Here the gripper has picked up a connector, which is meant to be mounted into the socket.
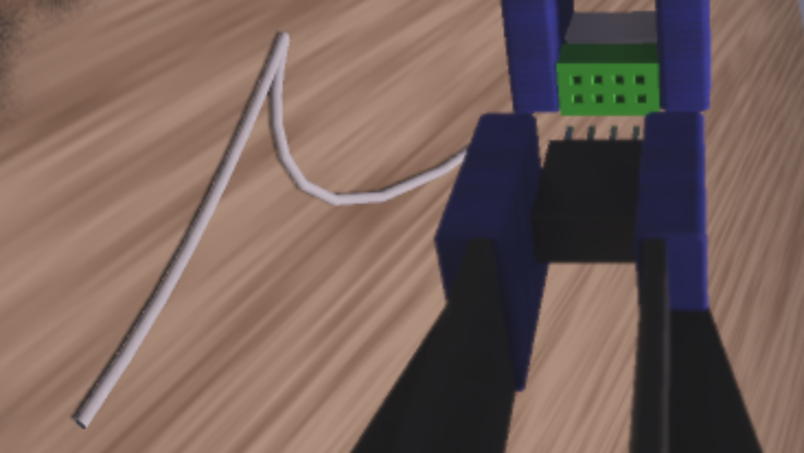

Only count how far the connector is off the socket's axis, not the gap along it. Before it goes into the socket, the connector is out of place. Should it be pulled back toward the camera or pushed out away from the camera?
Pulled back
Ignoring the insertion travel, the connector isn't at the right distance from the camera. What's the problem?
It's too far from the camera.
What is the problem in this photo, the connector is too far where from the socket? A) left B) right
B
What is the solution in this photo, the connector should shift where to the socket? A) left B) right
A
